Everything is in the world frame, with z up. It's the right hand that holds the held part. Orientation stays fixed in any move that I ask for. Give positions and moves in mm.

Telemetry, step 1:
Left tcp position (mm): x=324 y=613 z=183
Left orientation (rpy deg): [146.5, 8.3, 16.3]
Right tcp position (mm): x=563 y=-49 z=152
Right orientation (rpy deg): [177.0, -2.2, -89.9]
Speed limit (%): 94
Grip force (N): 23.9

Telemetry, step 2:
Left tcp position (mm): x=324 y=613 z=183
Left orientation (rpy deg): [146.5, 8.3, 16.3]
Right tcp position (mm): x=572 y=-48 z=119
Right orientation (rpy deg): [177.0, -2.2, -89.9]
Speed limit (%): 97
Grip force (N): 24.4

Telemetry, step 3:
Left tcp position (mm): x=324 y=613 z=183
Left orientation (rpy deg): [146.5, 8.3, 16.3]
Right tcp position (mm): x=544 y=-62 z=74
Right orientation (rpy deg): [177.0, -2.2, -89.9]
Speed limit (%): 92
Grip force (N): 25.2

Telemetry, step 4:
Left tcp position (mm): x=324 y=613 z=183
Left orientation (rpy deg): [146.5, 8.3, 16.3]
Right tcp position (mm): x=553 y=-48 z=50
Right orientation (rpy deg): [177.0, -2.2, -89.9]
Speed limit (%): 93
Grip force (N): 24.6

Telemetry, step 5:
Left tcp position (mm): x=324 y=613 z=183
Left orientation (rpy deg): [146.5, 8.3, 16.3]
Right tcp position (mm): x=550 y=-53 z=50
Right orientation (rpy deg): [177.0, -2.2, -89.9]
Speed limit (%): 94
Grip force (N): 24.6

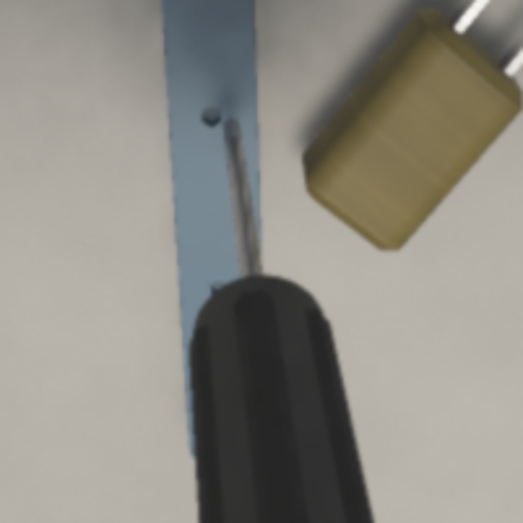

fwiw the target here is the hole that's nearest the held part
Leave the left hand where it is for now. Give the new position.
x=324 y=613 z=183
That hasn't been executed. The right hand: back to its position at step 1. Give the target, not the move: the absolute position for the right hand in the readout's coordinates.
x=563 y=-49 z=152
